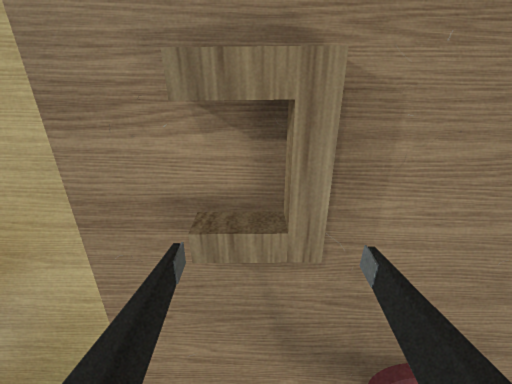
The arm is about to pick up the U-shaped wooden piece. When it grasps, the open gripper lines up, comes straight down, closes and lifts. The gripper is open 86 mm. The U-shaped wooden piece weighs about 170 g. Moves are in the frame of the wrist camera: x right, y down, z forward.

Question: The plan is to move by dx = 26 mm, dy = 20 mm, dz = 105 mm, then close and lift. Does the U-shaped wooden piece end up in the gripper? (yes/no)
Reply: no

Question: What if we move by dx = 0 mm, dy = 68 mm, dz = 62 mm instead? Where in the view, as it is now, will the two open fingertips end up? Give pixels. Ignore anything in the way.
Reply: (208, 325) and (326, 326)

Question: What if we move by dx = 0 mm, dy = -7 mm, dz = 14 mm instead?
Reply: (192, 232) and (350, 235)

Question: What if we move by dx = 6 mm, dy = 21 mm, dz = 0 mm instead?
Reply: (196, 296) and (373, 299)

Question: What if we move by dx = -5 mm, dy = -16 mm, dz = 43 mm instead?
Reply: (195, 211) and (326, 214)

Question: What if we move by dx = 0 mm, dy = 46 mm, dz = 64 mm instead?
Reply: (209, 294) and (325, 296)

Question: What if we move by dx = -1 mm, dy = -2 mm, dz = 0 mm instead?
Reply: (182, 248) and (359, 252)

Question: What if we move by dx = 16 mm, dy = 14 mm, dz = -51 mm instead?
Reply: (192, 343) and (489, 347)

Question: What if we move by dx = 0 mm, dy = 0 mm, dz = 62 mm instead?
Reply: (208, 232) and (326, 234)
